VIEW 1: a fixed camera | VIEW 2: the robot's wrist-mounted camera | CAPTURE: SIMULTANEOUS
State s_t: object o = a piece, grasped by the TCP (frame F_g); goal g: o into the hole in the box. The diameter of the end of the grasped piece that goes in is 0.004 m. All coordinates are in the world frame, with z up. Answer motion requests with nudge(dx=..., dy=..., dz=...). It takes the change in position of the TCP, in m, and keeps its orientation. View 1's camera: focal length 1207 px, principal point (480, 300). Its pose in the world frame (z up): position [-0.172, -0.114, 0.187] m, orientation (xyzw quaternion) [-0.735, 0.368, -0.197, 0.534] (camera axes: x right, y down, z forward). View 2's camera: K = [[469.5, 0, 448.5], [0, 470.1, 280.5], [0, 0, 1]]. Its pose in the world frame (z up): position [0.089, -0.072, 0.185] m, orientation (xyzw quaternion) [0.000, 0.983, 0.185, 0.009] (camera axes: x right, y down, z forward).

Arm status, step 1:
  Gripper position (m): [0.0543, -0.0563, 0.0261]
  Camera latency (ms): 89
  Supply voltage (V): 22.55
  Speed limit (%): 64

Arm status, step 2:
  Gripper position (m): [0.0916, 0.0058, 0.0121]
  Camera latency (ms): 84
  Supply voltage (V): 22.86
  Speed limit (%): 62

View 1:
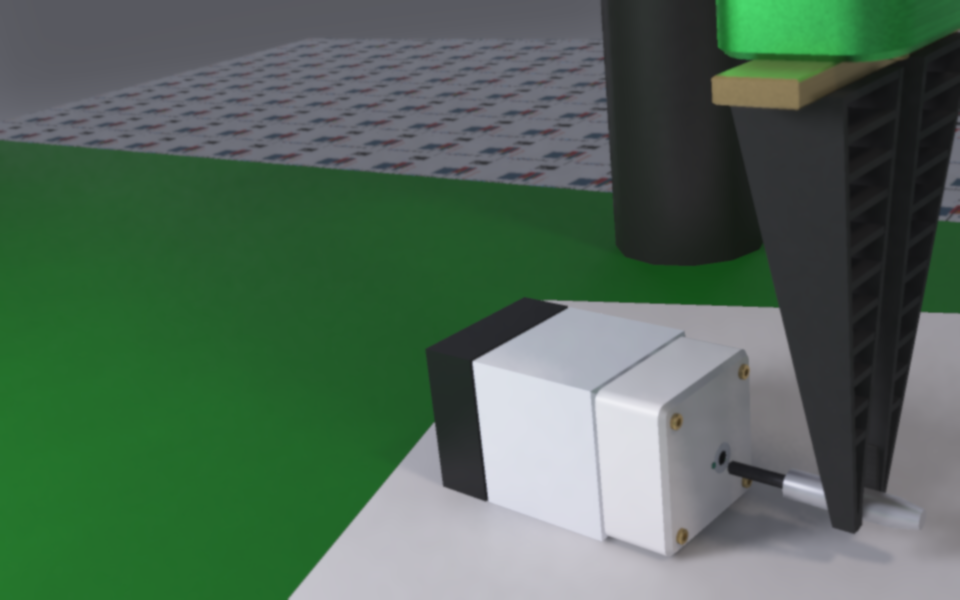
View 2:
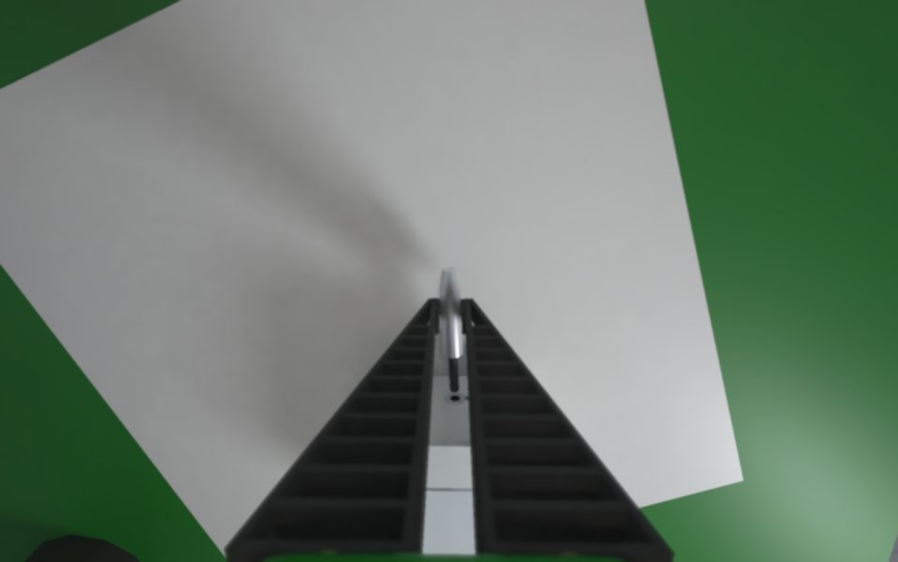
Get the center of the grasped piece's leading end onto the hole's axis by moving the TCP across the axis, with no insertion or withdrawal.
nudge(dx=-0.0003, dy=0.0000, dz=0.0024)
